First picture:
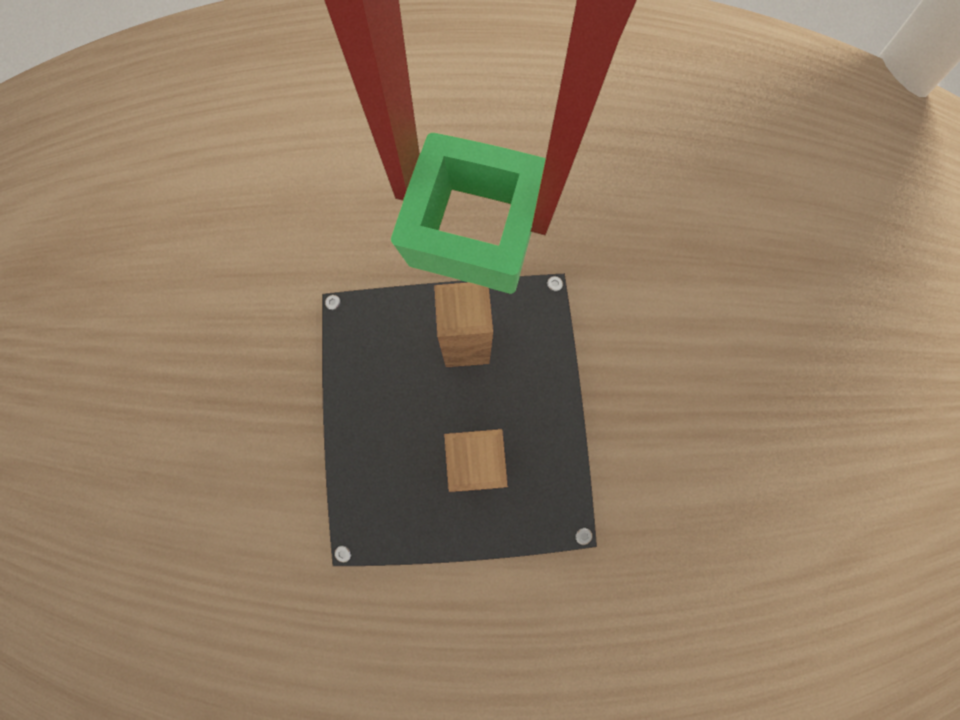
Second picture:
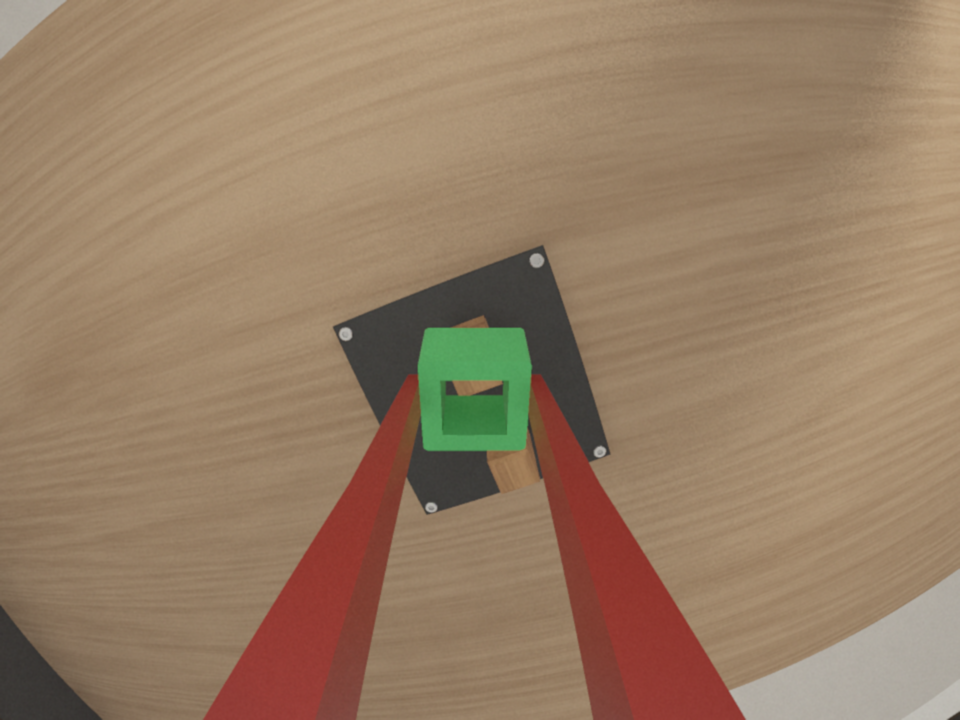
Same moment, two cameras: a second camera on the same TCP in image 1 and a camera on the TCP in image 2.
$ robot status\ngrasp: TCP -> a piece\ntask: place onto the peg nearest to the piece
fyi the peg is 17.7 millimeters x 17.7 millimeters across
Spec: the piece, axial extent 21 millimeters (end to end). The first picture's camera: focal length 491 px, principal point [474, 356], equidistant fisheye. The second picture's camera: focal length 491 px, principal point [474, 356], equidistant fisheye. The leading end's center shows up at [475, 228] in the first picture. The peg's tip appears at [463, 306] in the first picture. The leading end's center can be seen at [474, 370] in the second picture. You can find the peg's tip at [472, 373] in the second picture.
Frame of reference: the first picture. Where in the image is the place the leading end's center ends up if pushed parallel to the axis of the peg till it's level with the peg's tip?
[475, 272]
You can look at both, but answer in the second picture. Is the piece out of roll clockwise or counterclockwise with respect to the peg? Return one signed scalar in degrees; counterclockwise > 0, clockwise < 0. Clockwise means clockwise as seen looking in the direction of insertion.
-21
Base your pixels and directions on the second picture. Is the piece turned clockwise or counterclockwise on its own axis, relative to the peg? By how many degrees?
21 deg clockwise
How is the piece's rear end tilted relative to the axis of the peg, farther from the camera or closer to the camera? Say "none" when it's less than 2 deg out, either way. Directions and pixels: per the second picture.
Farther
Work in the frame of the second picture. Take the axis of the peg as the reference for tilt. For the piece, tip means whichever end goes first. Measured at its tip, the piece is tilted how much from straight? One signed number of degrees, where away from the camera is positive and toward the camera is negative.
-10°
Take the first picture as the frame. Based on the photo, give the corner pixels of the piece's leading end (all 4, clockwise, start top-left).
[438, 168], [542, 193], [514, 295], [405, 266]
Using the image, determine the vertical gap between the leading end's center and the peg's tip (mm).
30.6
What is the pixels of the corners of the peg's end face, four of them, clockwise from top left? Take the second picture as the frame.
[449, 363], [483, 351], [496, 383], [462, 394]
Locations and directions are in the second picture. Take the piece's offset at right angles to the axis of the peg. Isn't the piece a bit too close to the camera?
Yes
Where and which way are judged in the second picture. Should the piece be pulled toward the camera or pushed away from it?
pushed
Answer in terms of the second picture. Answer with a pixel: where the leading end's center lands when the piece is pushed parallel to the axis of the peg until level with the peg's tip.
[474, 342]
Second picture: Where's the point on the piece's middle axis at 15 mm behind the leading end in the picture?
[474, 396]
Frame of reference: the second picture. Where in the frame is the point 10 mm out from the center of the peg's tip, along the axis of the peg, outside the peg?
[472, 383]
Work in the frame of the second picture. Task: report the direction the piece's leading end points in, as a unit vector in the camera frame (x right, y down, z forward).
[0.00, -0.48, 0.88]
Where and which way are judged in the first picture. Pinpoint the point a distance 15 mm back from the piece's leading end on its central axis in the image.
[471, 208]
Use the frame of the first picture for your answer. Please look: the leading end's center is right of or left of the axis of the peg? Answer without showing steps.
Right
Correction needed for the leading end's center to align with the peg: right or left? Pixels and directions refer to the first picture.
Left
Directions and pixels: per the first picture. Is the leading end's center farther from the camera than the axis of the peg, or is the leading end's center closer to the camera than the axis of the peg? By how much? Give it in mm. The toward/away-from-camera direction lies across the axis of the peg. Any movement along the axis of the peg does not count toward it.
11.5 mm farther
